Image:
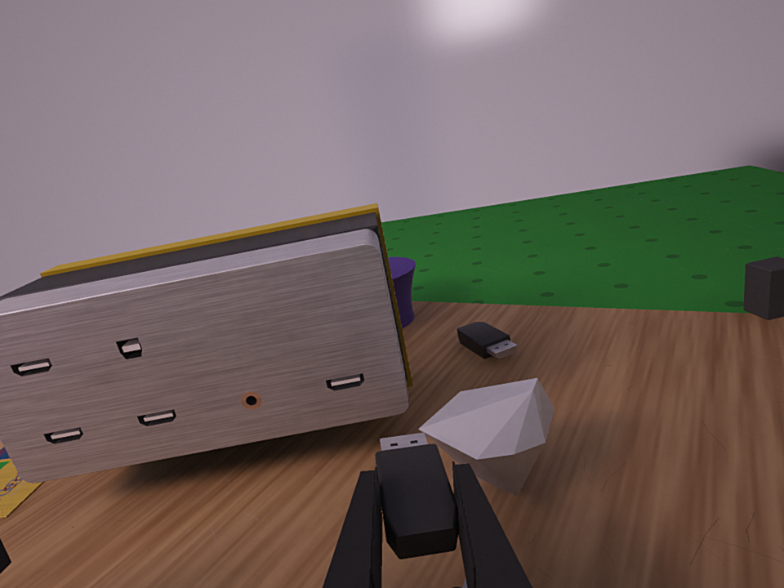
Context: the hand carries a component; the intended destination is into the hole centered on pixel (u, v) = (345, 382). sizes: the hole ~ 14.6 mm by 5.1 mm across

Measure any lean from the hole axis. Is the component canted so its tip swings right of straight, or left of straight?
Left

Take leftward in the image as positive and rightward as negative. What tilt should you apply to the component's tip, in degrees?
-4°

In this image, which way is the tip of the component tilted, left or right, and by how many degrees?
Left, 4 degrees

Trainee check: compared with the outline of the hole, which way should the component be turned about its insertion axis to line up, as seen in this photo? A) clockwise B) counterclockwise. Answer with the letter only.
B

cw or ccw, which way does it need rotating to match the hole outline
ccw

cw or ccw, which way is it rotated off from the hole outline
cw

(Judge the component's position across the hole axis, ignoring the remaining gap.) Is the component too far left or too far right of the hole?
right
